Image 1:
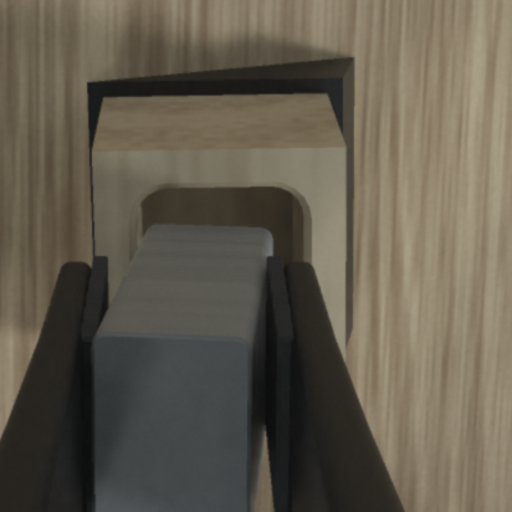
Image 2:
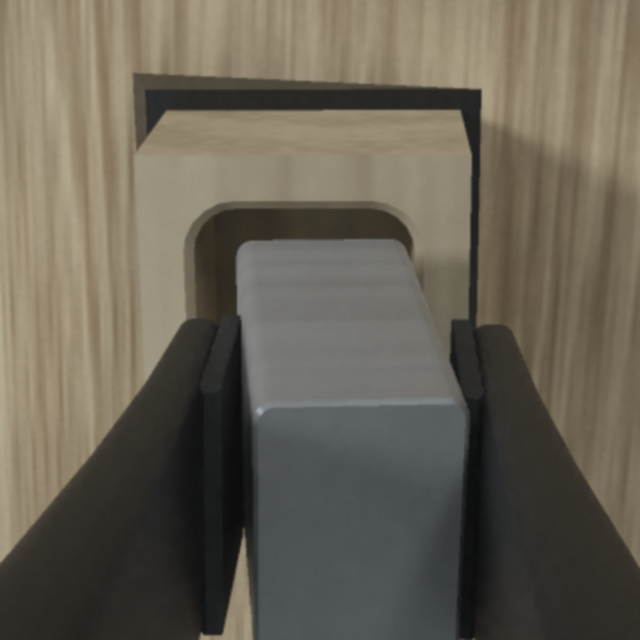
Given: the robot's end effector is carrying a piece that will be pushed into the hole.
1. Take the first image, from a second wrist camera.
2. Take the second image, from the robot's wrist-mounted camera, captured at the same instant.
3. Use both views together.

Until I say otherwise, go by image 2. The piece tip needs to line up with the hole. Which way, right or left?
left
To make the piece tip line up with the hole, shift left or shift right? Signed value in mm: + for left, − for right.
1.3
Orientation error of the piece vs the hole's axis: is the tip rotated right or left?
left
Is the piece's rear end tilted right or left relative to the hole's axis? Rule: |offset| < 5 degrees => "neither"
right
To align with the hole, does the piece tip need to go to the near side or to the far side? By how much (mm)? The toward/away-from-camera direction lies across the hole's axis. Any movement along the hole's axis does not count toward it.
far side, 1.0 mm
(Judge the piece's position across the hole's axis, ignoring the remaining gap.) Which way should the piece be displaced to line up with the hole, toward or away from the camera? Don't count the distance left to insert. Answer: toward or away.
away
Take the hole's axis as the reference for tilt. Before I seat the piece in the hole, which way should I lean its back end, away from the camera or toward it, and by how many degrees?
Toward the camera, by 3 degrees.
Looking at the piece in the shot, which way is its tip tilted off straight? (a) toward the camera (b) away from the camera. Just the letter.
a
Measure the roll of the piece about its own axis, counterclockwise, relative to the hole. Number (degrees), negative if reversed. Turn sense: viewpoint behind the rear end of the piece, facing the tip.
-1
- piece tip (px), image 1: (208, 314)
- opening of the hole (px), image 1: (221, 296)
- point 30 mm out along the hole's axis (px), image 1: (228, 427)
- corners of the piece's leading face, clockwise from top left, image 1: (145, 222), (273, 227), (270, 405), (145, 399)
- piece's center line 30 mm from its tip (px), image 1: (175, 430)
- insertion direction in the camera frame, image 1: [0.00, -0.22, 0.98]
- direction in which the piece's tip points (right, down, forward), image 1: [0.11, -0.15, 0.98]
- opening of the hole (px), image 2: (305, 354)
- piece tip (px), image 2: (320, 355)
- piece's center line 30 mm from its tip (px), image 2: (354, 519)
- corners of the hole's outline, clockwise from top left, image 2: (191, 210), (415, 210), (412, 491), (201, 490)
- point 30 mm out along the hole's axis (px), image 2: (285, 486)
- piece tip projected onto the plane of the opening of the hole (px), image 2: (322, 345)
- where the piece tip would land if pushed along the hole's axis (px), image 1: (208, 303)
